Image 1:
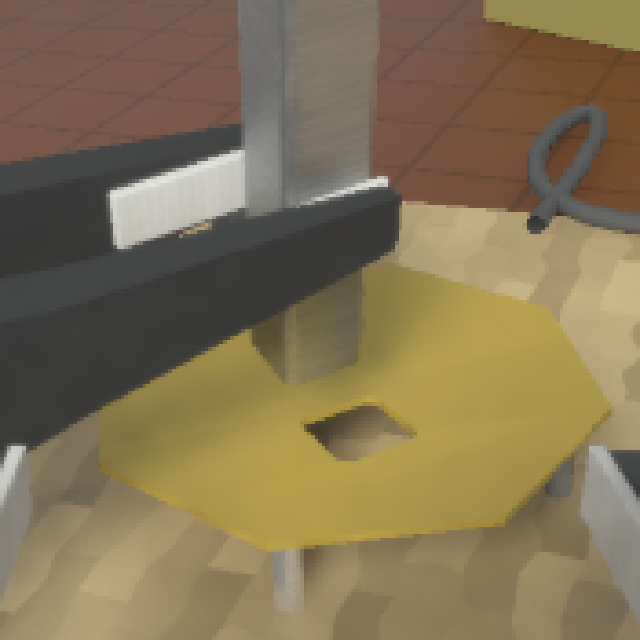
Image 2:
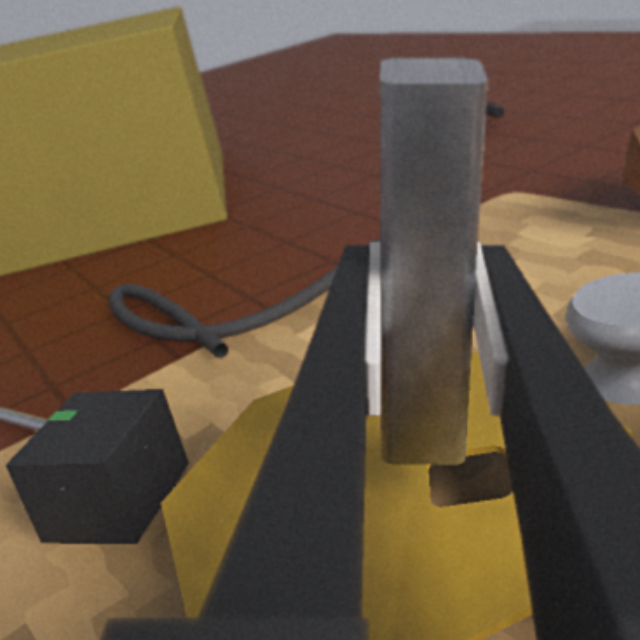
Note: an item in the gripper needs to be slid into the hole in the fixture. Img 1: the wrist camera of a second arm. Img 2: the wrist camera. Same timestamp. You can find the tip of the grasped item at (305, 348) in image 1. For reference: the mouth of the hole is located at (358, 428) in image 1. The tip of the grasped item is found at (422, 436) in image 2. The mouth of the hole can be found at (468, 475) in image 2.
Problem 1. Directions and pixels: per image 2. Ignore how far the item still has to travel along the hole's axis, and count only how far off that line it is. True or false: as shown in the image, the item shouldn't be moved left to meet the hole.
True

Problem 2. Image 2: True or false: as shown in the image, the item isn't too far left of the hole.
False

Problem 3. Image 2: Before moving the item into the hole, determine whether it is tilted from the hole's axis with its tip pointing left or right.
Left

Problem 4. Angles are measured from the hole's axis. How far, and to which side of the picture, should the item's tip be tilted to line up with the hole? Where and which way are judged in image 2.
11° to the right

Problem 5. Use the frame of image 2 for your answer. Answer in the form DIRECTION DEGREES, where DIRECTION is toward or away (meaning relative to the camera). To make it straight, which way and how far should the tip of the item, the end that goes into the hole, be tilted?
toward 4

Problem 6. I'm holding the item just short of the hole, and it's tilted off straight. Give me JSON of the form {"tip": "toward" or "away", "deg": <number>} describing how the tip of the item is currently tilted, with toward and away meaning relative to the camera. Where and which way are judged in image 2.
{"tip": "away", "deg": 4}

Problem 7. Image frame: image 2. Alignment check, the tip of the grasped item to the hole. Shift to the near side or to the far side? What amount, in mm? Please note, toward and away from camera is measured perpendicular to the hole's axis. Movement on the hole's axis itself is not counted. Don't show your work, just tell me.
Far side, 5.6 mm

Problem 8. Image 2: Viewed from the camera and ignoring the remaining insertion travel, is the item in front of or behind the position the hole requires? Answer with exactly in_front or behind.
in_front

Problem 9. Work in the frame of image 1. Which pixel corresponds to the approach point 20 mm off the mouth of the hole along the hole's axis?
(356, 329)

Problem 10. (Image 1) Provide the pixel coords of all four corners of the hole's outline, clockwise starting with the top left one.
(295, 420), (372, 393), (422, 435), (343, 465)

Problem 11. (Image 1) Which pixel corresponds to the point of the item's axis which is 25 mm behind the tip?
(306, 227)

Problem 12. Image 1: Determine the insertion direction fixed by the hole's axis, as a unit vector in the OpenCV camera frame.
[0.07, 0.81, 0.59]

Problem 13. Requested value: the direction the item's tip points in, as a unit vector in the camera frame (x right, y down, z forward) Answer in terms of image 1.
[0.03, 0.68, 0.73]

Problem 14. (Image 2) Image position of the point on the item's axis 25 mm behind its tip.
(425, 320)

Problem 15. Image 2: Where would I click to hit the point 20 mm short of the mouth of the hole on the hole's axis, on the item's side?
(453, 390)

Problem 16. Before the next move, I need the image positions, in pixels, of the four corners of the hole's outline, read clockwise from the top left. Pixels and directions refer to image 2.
(426, 455), (504, 443), (515, 496), (430, 509)

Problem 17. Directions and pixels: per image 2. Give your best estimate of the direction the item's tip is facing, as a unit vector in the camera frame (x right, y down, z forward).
[0.00, 0.89, 0.45]

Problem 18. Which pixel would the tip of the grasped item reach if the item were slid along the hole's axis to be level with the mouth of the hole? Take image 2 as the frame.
(435, 500)

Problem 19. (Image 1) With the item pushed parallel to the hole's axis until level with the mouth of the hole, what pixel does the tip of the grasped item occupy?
(309, 420)

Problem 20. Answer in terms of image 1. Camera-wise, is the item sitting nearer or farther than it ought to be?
farther

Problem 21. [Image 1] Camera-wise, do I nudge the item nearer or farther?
nearer

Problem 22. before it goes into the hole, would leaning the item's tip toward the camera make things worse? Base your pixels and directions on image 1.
no

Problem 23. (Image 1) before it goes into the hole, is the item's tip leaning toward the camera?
no
